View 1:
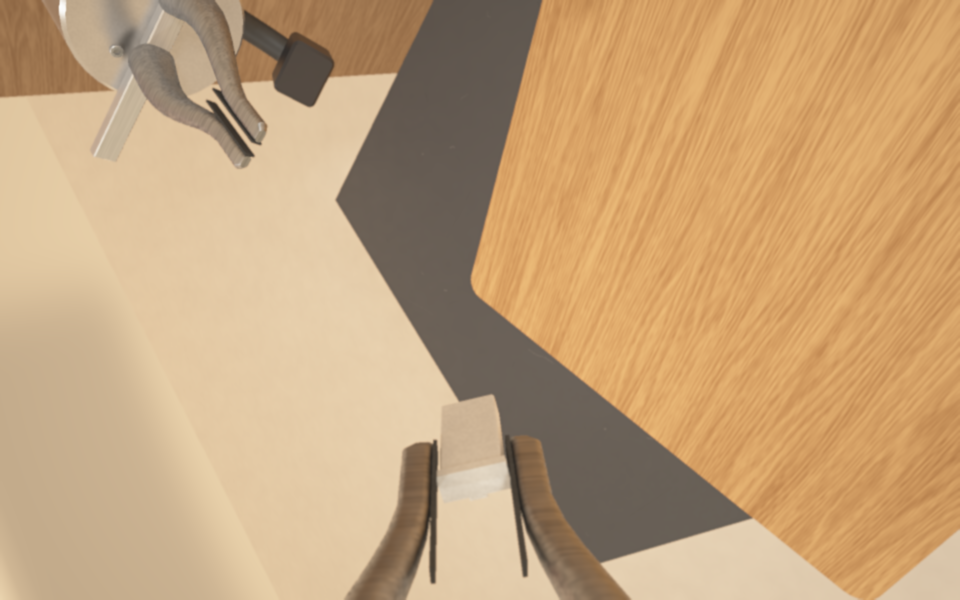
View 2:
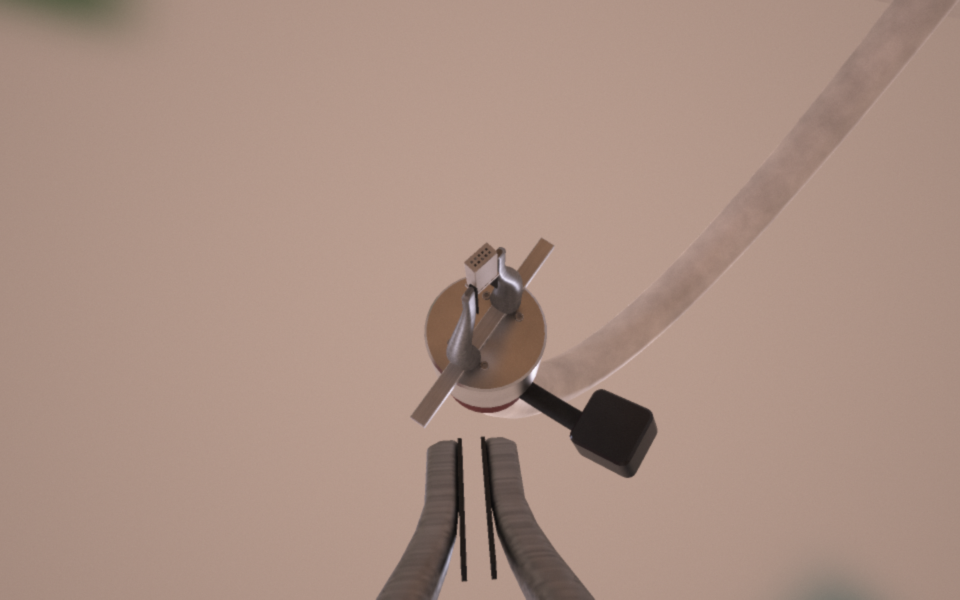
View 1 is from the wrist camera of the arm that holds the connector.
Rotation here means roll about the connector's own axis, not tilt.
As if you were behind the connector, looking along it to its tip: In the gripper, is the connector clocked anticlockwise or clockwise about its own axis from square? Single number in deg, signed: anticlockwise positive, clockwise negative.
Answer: 11
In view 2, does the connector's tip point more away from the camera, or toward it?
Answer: Toward
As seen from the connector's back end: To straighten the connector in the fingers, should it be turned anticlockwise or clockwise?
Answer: Clockwise
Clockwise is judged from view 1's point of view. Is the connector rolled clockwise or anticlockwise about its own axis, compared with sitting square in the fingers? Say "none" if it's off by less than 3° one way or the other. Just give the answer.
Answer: Anticlockwise
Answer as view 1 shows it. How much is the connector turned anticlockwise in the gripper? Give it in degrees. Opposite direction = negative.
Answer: 11
